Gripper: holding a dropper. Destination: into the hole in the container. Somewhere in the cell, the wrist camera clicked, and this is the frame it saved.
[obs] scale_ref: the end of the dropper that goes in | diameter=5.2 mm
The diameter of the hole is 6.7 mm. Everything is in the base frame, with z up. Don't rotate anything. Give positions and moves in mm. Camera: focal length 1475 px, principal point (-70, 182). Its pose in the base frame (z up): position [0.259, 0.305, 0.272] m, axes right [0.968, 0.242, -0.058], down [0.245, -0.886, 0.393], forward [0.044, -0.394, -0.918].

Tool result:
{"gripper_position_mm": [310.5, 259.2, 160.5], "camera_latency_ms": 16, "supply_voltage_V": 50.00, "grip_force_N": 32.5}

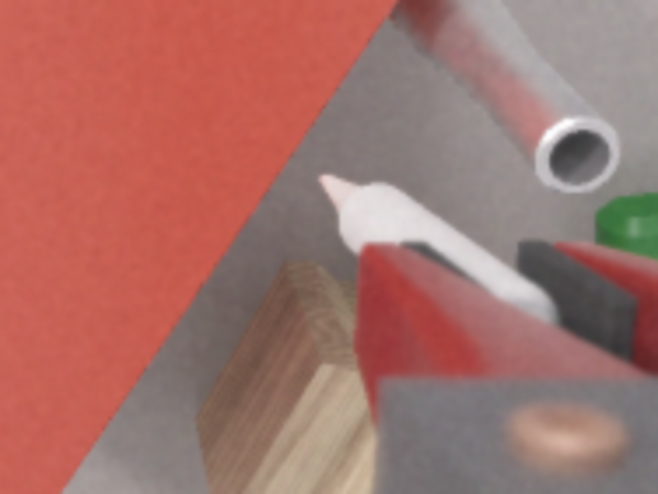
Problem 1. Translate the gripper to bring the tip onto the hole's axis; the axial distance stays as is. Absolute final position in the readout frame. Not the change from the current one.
[336.6, 269.0, 160.5]
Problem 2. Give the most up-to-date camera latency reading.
16 ms
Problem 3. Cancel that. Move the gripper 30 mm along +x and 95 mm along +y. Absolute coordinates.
[340.5, 354.2, 160.5]
